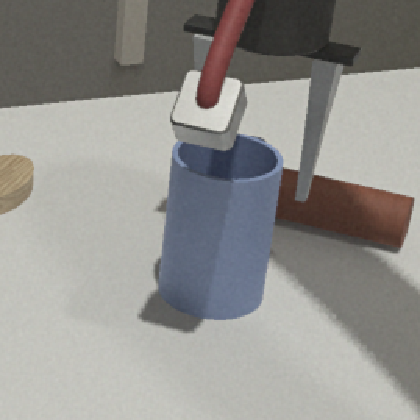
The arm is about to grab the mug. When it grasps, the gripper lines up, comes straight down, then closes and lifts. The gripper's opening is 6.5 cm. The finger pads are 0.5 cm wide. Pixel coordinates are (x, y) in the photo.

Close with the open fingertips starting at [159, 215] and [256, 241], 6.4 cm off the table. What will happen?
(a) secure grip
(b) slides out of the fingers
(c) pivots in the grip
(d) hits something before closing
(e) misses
b
